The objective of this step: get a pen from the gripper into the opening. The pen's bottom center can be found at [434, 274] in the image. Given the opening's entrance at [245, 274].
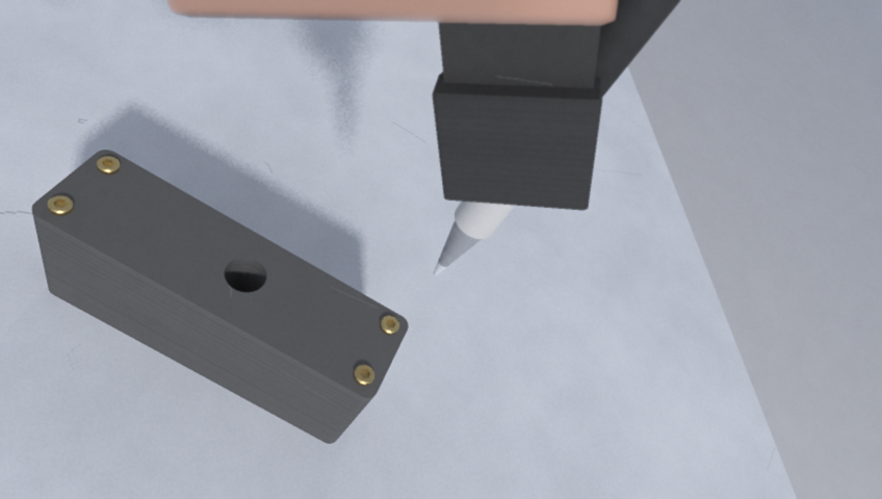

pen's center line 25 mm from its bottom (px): [478, 215]
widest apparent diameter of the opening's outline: 43 px
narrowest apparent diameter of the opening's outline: 35 px
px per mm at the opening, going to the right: 3.7
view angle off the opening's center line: 31°
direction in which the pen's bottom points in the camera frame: [-0.39, 0.54, 0.75]
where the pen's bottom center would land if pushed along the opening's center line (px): [389, 334]
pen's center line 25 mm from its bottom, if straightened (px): [478, 215]
